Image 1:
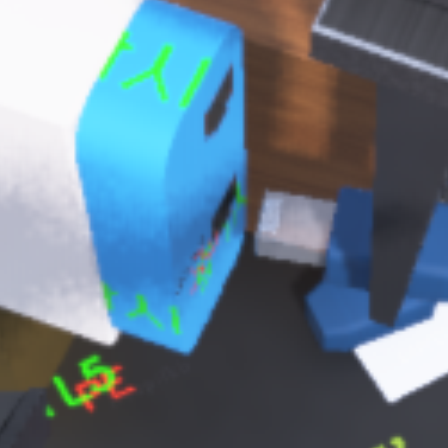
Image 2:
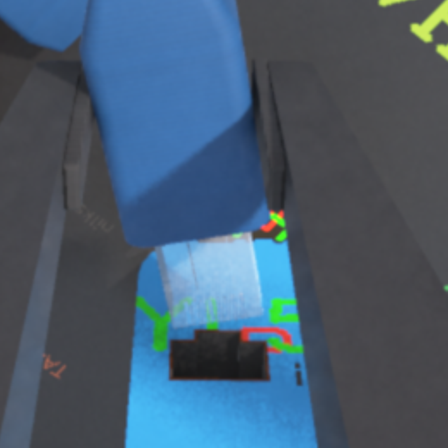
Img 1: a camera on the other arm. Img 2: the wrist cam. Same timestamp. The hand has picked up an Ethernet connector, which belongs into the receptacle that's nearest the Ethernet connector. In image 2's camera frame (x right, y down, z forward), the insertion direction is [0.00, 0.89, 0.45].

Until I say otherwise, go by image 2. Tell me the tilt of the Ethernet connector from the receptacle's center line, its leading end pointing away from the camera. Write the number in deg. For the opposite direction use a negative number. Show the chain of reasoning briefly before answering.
If it were straight, the Ethernet connector would be seen about 53° from end-on
It's seen about 52° from end-on
Its back end leans 53 - 52 = 1° closer to the camera, so its leading end points farther from the camera
So: 1
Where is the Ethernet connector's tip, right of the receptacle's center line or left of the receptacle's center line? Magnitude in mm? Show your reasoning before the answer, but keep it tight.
Leading end at (217, 306), receptacle at (218, 360)
Gap along the axis ≈ 7.7 mm
Pushed straight in, it lands at (216, 354)
Its miss has a component of 3.0 px left
Scale that way ≈ 7.57 px/mm
Offset = 3.0 / 7.57 = 0.4 mm
So: left, 0.4 mm
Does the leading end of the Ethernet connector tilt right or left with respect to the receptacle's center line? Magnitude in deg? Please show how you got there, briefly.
Leading end at (217, 306)
30 mm back along its center line: (175, 105)
If it were straight, that would be at (222, 100)
The difference has a component of 46.0 px left
At about 8.51 px/mm, that's 46.0 / 8.51 = 5.4 mm
Its back end leans asin(5.4 / 30) = 10° that way, so its leading end points right
So: right, 10°
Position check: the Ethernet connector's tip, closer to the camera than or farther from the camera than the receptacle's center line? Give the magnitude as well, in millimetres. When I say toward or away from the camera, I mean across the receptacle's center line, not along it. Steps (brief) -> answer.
Image 2: leading end at (217, 306), receptacle at (218, 360)
Image 1: leading end at (260, 222), receptacle at (223, 208)
Let g be the gap along the axis, d the offset away from image 2's camera, and s the offset to the right in image 2
s ≈ -0.4 mm
In image 2 it looks 6.7 mm out along the axis: 0.77 g + 0.64 d = 6.7
In image 1 it looks 7.8 mm out along the axis: 0.97 g + 0.19 d - 0.12 s = 7.8
Solving: g = 7.8 mm, d = 1.1 mm
So: farther, 1.1 mm
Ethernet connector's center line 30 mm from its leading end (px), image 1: (404, 247)
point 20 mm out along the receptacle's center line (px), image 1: (315, 240)
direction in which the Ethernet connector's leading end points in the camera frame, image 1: [-0.99, -0.17, 0.00]
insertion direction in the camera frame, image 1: [-0.94, -0.34, 0.07]
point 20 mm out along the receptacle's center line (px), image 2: (222, 233)
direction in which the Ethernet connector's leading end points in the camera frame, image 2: [0.18, 0.87, 0.45]
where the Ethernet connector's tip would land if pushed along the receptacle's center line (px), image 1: (224, 210)
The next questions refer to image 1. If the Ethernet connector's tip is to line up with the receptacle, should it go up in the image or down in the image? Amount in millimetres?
up, 0.3 mm
